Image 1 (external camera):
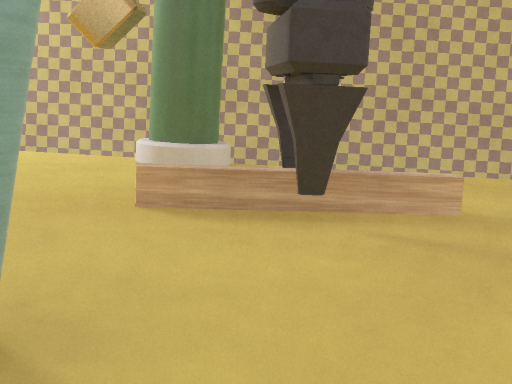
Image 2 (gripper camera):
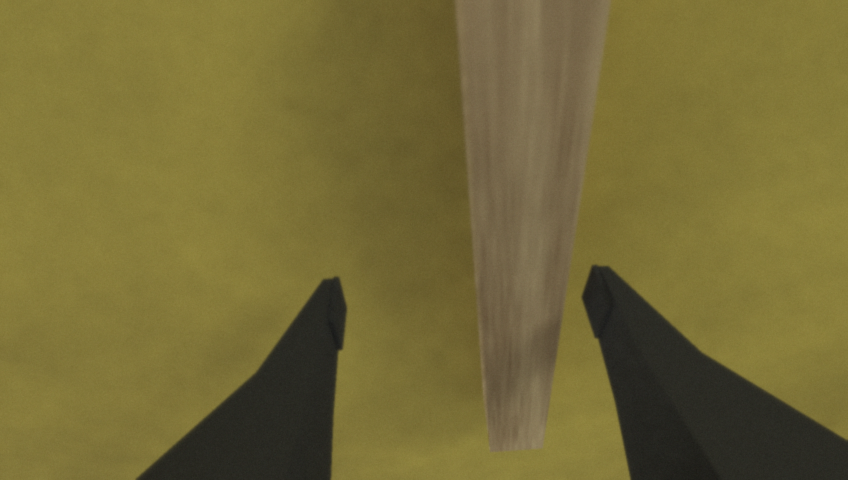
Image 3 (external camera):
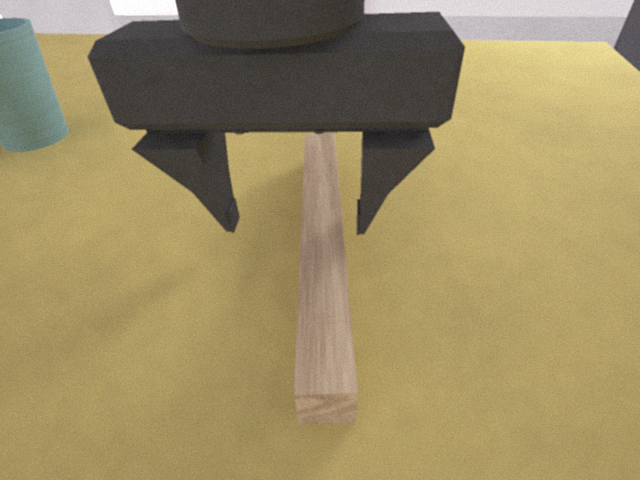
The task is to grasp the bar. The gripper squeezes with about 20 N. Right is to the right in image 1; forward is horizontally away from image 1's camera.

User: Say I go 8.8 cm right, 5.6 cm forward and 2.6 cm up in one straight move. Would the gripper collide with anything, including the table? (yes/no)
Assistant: no
